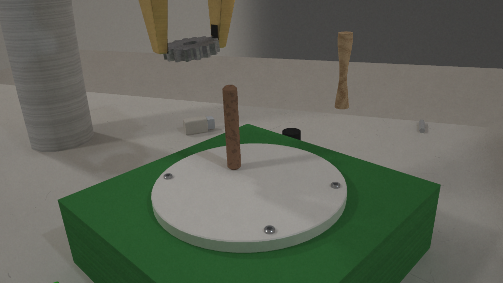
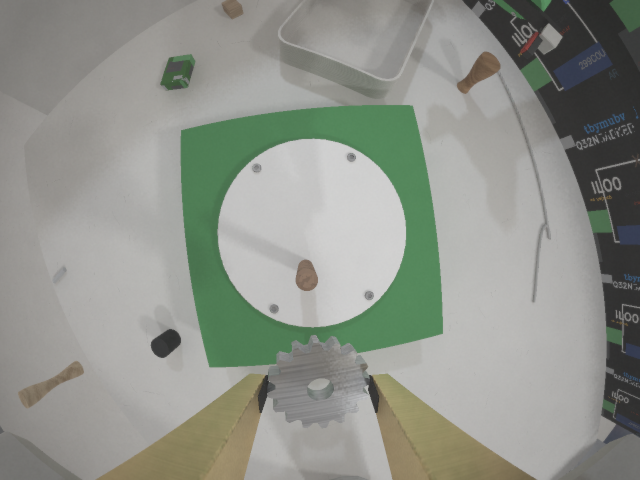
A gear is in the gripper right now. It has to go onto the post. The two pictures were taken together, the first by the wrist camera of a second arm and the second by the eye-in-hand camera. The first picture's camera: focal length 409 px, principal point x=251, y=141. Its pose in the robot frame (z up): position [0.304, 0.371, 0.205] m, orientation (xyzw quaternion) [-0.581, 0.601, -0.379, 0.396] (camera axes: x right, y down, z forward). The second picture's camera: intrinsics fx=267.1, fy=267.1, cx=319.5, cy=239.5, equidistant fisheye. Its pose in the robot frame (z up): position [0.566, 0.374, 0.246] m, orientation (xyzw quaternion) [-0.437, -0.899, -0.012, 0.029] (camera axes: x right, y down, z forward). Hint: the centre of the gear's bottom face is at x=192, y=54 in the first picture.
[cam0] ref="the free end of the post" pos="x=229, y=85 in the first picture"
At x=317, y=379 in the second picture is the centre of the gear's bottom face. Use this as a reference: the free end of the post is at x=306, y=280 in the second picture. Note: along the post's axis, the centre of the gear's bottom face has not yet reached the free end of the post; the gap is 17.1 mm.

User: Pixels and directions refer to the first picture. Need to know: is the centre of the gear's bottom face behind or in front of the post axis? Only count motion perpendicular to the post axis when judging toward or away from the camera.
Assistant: Behind

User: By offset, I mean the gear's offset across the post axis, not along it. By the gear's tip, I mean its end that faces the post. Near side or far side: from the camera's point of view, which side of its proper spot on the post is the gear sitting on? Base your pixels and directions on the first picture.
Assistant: Far side

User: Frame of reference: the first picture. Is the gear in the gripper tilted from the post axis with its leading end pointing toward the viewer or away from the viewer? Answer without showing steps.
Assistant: Away

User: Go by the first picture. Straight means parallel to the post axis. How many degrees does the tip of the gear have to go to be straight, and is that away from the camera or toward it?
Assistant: 2°, toward the camera

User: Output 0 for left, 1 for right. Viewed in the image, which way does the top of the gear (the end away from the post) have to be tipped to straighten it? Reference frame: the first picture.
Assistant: 1

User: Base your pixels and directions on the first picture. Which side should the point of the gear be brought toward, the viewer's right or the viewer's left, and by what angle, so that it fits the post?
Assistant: The viewer's left, 4°
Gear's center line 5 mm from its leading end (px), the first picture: x=191, y=47
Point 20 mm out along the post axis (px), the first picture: x=227, y=57
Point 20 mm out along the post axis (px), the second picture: x=307, y=288
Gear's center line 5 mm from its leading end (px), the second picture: x=319, y=385
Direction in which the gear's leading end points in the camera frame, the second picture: [-0.15, 0.00, 0.99]
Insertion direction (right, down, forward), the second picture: [-0.06, 0.00, 1.00]
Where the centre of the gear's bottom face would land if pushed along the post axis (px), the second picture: x=315, y=362
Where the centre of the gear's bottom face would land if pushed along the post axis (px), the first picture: x=194, y=76

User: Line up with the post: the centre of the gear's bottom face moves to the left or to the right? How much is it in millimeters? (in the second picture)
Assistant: 0.2 mm left
